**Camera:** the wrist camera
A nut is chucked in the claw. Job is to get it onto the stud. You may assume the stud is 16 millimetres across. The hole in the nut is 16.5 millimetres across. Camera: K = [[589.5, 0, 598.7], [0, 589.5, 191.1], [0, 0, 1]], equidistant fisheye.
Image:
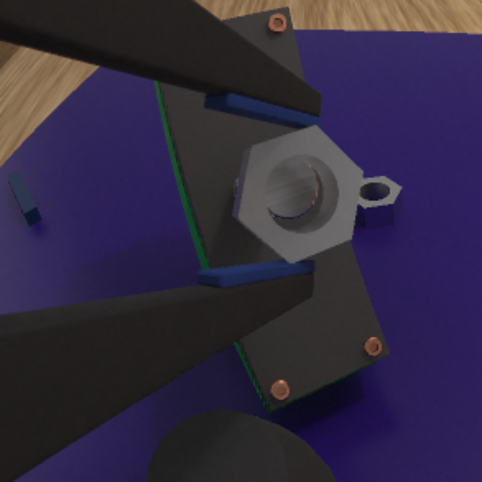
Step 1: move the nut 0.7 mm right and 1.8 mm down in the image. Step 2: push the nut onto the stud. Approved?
No. That move goes the wrong way. Shift the nut 0.7 mm right and 1.8 mm up in the image. Then slide it straight on.
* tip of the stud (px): (288, 186)
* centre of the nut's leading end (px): (289, 193)
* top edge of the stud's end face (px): (289, 156)
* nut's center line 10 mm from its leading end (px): (298, 193)
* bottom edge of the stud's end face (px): (288, 217)
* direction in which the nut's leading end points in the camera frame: [-0.66, -0.01, 0.75]
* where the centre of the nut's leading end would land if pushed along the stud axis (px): (285, 194)
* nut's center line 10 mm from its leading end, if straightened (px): (299, 192)
